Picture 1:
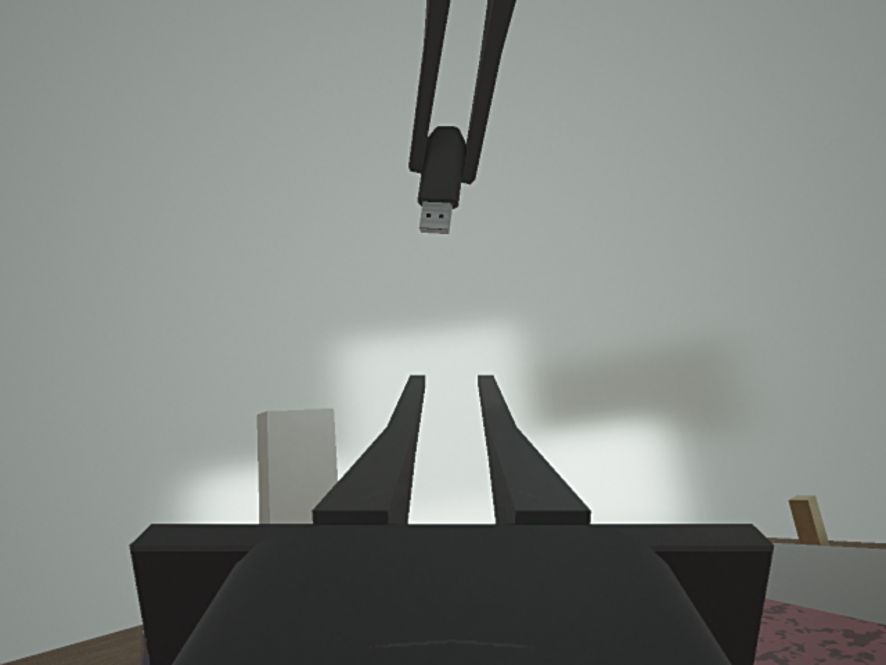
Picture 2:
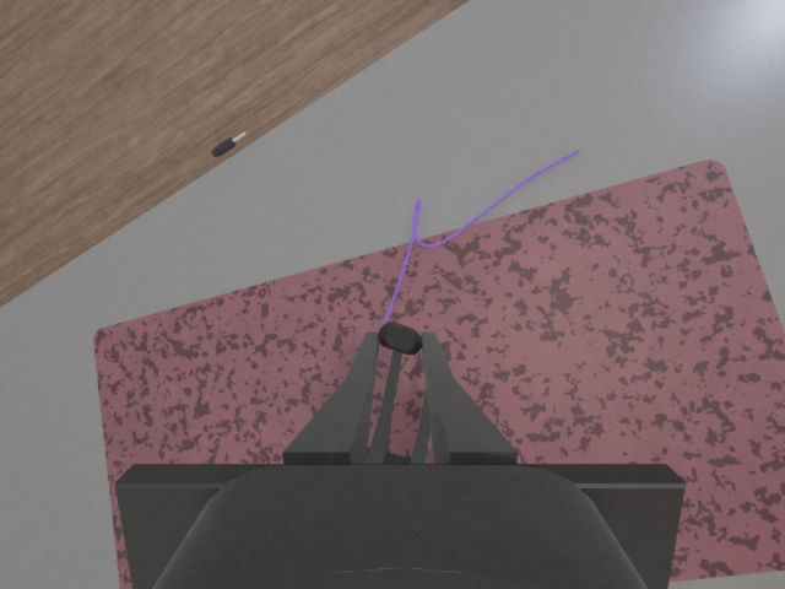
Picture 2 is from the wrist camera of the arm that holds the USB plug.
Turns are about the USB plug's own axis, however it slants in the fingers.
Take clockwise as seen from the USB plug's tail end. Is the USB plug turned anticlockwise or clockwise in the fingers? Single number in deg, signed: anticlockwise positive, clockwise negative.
-19
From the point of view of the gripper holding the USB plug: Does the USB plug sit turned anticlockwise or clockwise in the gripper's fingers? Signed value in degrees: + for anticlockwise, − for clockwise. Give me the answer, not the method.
-19
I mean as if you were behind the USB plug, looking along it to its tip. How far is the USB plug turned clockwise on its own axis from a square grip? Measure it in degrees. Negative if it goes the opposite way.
19
